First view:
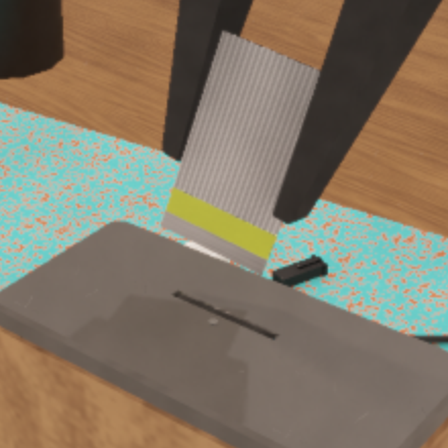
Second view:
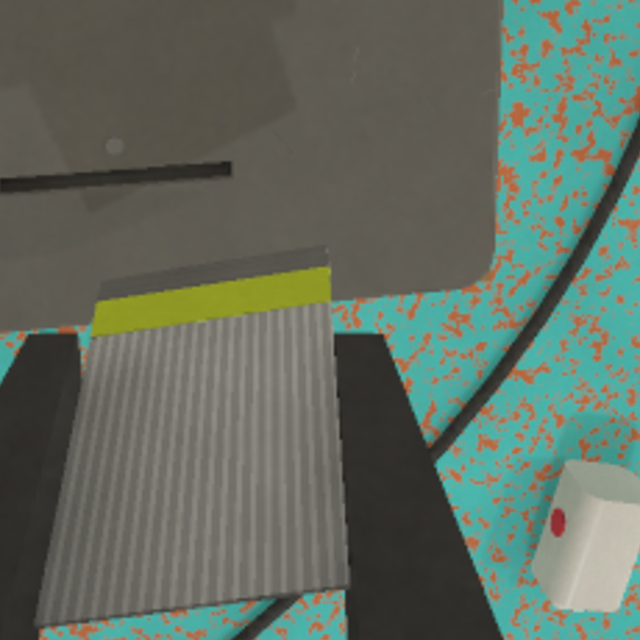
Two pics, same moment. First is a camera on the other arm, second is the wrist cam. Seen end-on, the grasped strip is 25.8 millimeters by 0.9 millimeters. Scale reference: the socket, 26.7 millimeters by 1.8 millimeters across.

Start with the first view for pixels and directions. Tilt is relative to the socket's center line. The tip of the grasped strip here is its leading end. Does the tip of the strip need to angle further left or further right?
Further right

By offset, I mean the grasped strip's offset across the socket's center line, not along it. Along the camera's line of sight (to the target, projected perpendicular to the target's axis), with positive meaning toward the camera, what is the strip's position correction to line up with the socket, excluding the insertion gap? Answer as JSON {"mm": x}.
{"mm": 12.4}

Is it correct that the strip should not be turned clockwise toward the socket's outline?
No

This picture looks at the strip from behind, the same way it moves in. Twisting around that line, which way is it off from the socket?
Counterclockwise.

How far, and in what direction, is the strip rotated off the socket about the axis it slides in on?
11 degrees counterclockwise

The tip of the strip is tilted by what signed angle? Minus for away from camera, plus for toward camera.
+5°

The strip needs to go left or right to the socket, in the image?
Right

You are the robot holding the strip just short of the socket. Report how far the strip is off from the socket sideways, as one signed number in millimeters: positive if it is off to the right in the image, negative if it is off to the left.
-3.4 mm

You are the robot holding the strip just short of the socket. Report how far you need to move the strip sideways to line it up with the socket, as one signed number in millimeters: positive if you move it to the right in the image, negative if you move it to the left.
+3.4 mm

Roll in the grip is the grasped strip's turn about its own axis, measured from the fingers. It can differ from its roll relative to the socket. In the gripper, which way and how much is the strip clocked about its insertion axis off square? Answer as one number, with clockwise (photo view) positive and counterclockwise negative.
-11°

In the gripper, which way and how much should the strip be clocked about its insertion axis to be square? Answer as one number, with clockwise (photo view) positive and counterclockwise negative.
11°

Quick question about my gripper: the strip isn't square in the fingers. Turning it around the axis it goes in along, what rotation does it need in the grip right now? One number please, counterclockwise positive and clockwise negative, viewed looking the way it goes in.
-11°
